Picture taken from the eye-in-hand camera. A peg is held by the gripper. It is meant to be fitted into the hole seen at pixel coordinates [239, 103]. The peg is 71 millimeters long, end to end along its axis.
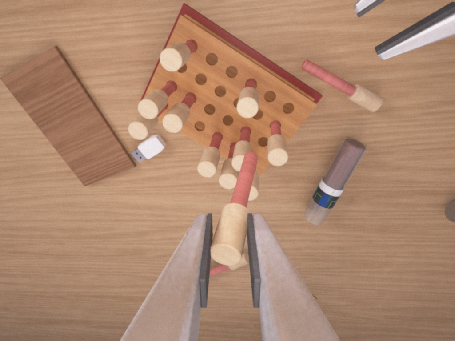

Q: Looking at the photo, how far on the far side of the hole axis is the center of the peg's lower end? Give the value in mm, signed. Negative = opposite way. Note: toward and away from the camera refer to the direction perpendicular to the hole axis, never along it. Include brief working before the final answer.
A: Leading end at (251, 156), hole at (239, 103)
Gap along the axis ≈ 78.9 mm
Pushed straight in, it lands at (255, 111)
Its miss has a component of 6.3 px farther from the camera
Scale that way ≈ 1.19 px/mm
Offset = 6.3 / 1.19 = 5.3 mm
So: +5.3

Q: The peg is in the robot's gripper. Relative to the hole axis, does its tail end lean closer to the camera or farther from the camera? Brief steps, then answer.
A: If it were straight, the peg would be seen about 28° from end-on
It's seen about 36° from end-on
Its tail end leans 36 - 28 = 8° farther from the camera, so its leading end points closer to the camera
So: farther

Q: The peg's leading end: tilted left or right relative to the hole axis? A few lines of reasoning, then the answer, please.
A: Leading end at (251, 156)
50 mm back along its center line: (235, 217)
If it were straight, that would be at (247, 208)
The difference has a component of 10.2 px left
At about 2.21 px/mm, that's 10.2 / 2.21 = 4.6 mm
Its tail end leans asin(4.6 / 50) = 5° that way, so its leading end points right
So: right
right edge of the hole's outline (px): (244, 103)
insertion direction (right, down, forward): [0.11, -0.50, 0.86]
